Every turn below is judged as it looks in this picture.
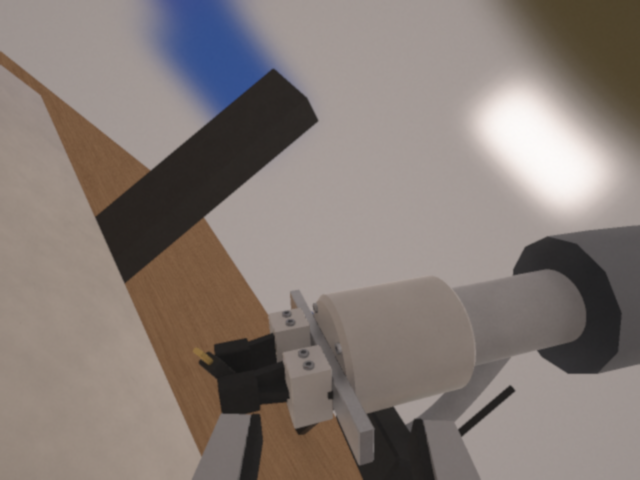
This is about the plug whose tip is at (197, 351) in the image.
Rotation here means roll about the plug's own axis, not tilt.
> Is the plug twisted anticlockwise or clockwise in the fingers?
anticlockwise
